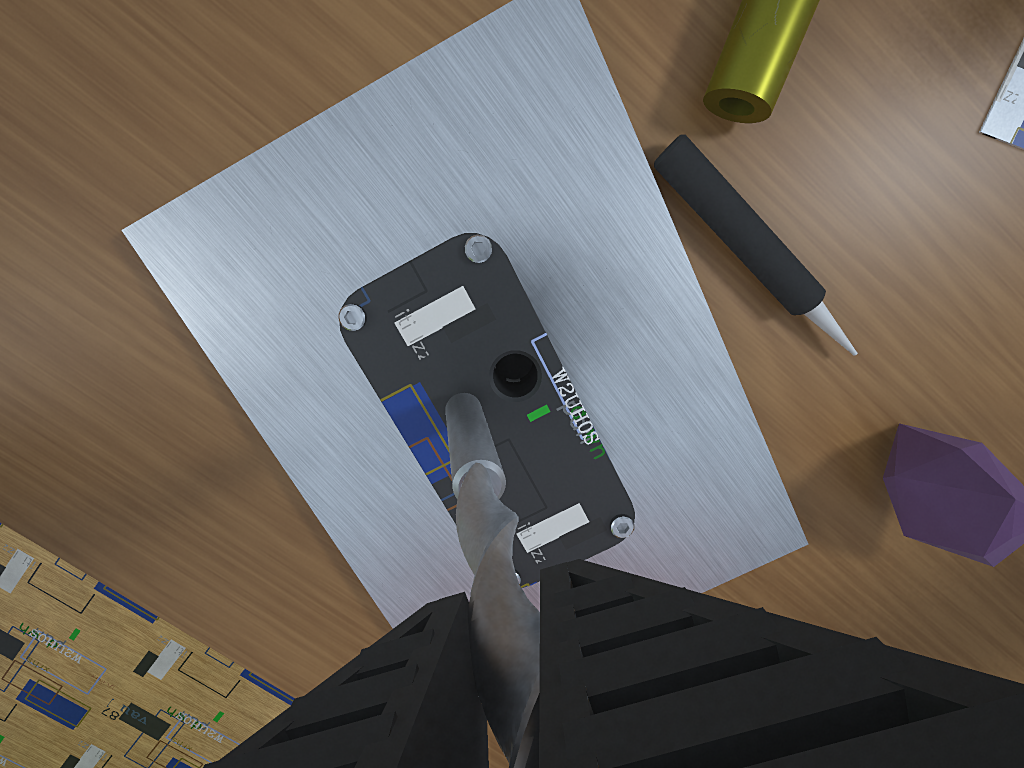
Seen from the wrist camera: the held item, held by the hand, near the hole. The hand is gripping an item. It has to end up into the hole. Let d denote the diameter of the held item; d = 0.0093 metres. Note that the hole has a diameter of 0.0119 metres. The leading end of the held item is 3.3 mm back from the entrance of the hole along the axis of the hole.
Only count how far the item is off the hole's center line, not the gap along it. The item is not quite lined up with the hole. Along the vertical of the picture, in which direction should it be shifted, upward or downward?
Upward
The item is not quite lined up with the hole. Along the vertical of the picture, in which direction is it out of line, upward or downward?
Downward
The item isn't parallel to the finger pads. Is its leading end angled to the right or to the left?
left
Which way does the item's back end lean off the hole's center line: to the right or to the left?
right
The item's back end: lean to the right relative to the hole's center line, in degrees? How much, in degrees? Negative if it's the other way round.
9
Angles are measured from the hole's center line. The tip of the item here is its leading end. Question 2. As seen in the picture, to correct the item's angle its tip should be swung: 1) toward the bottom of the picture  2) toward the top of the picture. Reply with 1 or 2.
1
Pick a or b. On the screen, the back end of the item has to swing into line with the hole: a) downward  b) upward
b
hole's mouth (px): (515, 376)
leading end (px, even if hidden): (463, 408)
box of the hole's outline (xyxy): [492, 354, 537, 398]
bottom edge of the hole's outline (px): (515, 398)
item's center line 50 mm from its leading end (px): (483, 504)
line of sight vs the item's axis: 18°
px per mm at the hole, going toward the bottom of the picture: 3.7
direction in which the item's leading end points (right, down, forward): [-0.17, -0.26, 0.95]
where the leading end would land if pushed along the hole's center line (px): (464, 405)
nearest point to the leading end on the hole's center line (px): (515, 379)
